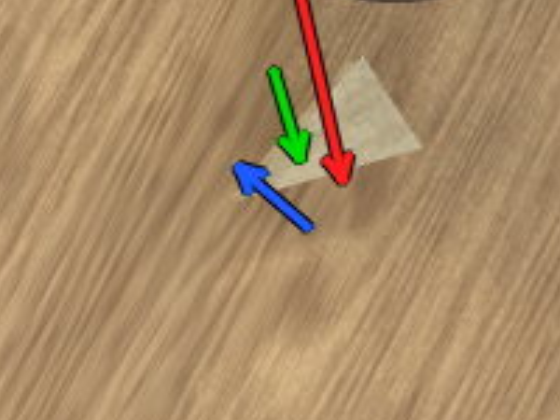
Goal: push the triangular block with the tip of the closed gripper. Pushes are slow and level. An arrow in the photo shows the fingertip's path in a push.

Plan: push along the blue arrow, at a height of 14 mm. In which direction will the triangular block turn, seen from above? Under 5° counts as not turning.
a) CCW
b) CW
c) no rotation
b
